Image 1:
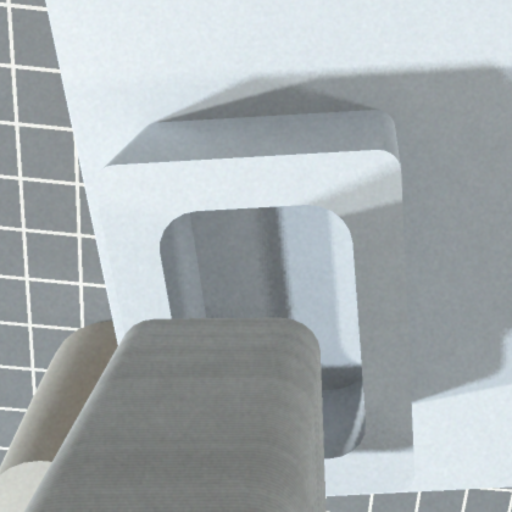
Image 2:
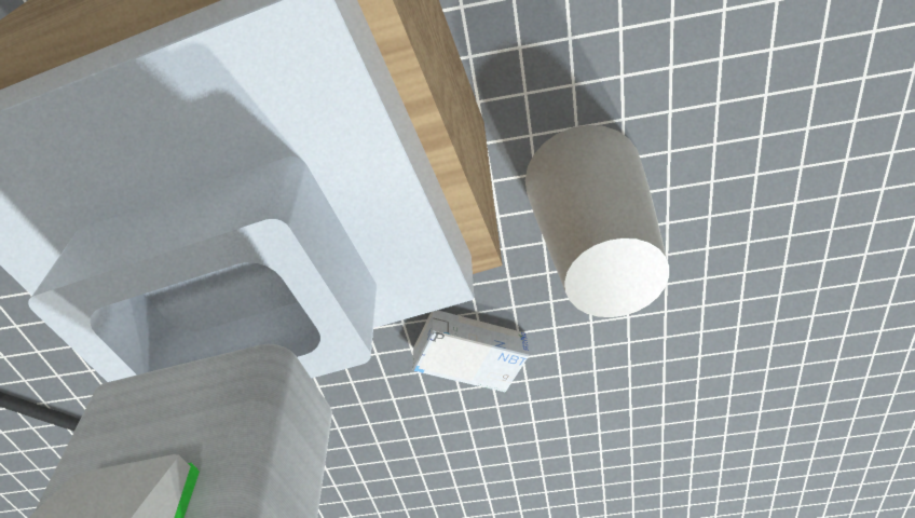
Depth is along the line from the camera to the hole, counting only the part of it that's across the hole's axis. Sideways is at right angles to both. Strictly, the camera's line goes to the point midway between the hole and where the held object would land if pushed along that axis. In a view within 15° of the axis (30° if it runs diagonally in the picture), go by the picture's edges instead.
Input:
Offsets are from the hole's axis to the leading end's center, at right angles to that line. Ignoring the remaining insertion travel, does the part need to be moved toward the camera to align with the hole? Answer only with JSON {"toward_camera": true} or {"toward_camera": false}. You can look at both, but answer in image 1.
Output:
{"toward_camera": true}
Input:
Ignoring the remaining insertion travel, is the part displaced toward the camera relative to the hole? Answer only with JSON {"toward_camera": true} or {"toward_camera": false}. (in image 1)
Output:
{"toward_camera": false}
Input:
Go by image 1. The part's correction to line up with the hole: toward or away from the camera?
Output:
Toward
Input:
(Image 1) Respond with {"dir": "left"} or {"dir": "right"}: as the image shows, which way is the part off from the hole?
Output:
{"dir": "left"}
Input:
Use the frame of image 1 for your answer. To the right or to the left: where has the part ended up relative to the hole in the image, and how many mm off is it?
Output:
To the left, 1.3 mm
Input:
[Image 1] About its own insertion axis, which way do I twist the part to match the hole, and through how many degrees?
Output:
Counterclockwise, through 3 degrees.
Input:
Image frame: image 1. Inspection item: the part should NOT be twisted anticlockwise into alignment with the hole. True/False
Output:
False
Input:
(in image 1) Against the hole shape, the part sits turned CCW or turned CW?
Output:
CW
